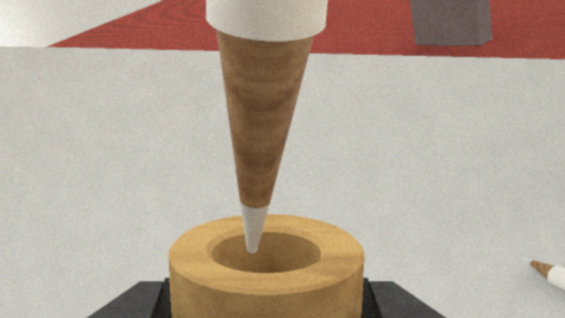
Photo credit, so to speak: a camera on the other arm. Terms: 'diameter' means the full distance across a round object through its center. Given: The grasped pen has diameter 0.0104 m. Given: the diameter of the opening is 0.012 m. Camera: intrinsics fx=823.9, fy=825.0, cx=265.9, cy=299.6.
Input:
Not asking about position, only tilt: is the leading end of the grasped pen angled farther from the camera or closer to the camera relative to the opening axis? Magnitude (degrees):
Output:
10° farther

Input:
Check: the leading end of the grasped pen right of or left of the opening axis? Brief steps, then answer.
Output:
Leading end at [252, 250], opening at [266, 247]
Gap along the axis ≈ 1.1 mm
Pushed straight in, it lands at [252, 259]
Its miss has a component of 14.3 px left
Scale that way ≈ 9.31 px/mm
Offset = 14.3 / 9.31 = 1.5 mm
Answer: left

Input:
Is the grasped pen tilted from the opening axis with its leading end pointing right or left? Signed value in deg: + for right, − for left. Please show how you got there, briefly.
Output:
Leading end at [252, 250]
20 mm back along its center line: [263, 66]
If it were straight, that would be at [250, 54]
The difference has a component of 12.7 px right
At about 10.83 px/mm, that's 12.7 / 10.83 = 1.2 mm
Its rear end leans asin(1.2 / 20) = 3° that way, so its leading end points left
Answer: -3

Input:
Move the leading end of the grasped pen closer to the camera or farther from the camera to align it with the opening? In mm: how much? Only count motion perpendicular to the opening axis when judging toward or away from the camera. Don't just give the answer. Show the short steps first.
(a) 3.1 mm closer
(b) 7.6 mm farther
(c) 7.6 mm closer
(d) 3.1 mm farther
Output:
Leading end at [252, 250], opening at [266, 247]
Gap along the axis ≈ 1.1 mm
Pushed straight in, it lands at [252, 259]
Its miss has a component of 11.8 px closer to the camera
Scale that way ≈ 3.75 px/mm
Offset = 11.8 / 3.75 = 3.1 mm
Answer: d

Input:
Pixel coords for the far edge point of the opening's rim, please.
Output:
[265, 227]

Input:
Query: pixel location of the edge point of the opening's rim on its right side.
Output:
[321, 247]

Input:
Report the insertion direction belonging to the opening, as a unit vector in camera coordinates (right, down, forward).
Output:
[0.00, 0.89, 0.45]
